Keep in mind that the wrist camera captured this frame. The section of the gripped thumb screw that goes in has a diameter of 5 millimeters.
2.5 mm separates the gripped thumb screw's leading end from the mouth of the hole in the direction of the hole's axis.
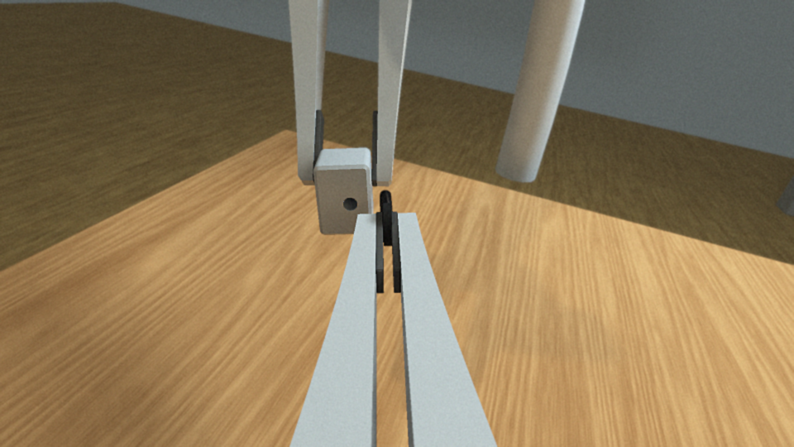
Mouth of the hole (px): [350, 204]
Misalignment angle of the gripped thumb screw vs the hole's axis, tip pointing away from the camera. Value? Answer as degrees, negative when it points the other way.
-1
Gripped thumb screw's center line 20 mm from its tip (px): [386, 216]
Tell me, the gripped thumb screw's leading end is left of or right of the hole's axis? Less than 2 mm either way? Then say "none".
Right
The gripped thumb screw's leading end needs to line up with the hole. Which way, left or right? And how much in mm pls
Left, 14.5 mm
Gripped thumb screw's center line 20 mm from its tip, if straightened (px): [385, 215]
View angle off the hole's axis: 24 degrees
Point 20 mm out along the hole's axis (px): [347, 225]
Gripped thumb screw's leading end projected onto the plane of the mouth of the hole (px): [385, 192]
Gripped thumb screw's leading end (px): [385, 194]
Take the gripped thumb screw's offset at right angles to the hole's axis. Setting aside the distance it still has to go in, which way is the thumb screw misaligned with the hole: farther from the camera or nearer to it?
Nearer
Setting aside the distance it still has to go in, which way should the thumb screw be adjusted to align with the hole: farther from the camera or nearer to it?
Farther
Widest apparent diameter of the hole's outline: 14 px
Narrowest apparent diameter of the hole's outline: 13 px
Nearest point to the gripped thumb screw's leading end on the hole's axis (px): [349, 206]
